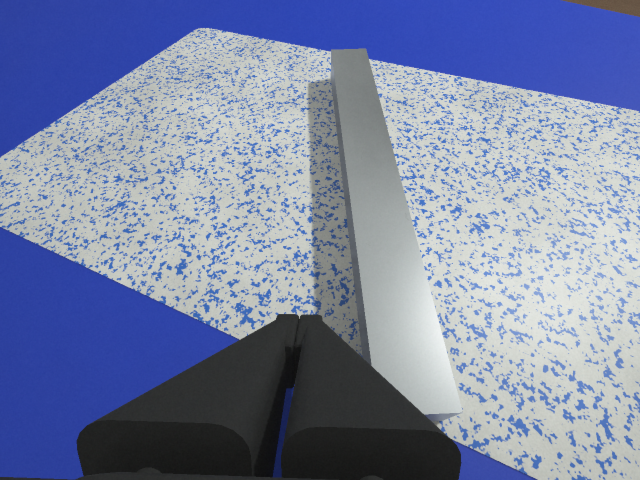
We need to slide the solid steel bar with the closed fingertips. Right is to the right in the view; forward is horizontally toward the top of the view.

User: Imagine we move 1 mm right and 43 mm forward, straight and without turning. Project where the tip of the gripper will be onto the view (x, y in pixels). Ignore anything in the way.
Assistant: [304, 237]

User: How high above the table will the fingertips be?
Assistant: 16 mm

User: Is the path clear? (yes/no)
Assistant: yes
